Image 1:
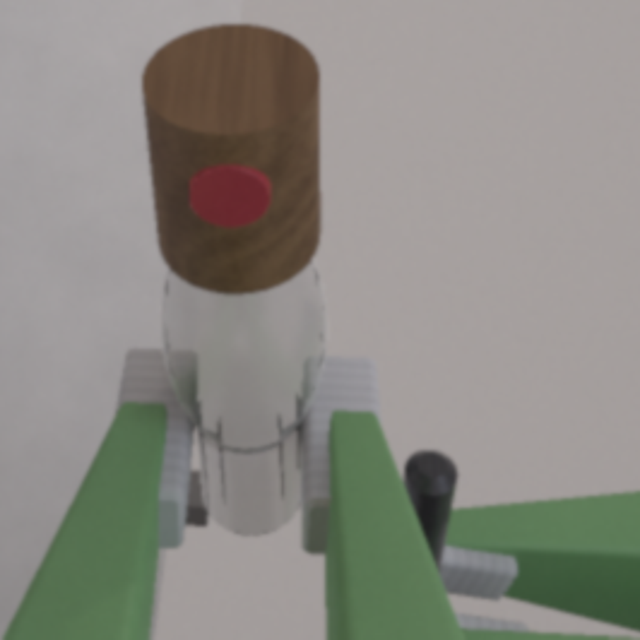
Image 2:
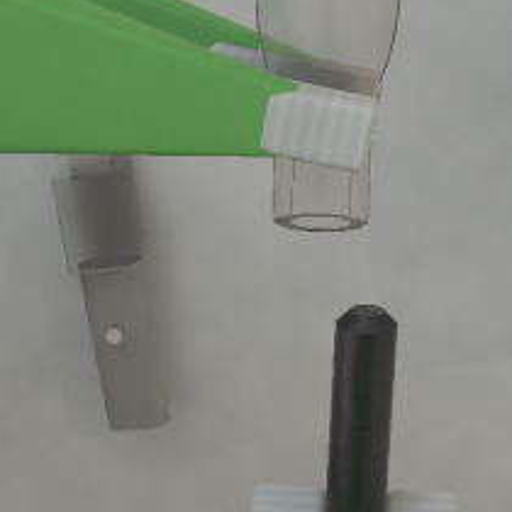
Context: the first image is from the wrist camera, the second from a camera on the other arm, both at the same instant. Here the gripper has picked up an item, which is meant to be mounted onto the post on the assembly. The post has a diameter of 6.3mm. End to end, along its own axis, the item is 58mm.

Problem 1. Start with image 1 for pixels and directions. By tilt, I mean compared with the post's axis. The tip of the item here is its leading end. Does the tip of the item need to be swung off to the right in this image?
No.

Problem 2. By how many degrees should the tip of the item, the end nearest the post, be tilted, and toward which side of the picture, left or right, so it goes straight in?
4° to the left

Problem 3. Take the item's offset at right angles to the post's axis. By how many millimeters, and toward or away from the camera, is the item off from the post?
9.1 mm toward the camera.

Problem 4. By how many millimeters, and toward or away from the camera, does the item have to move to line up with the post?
9.1 mm away from the camera.

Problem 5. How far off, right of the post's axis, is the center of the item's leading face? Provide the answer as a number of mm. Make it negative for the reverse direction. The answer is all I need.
-19.8

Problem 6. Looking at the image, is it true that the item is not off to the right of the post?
Yes

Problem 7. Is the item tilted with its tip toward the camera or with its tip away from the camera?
It's tilted 2° with its tip away from the camera.

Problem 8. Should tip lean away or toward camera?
toward

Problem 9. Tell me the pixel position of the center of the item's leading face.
(253, 491)

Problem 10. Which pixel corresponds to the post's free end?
(432, 464)

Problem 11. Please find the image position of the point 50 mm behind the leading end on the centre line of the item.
(234, 150)

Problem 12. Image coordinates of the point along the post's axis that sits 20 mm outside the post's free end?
(452, 346)

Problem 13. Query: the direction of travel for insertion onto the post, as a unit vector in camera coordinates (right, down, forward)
[-0.05, 0.84, 0.55]

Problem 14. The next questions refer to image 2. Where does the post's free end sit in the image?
(367, 310)

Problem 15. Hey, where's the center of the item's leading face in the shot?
(320, 222)

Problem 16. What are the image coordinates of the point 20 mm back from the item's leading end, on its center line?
(326, 48)

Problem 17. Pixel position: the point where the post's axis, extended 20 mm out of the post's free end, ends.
(379, 112)

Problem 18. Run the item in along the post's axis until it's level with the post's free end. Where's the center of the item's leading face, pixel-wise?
(319, 247)

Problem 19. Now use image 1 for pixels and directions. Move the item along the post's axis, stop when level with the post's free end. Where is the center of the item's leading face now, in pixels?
(252, 507)
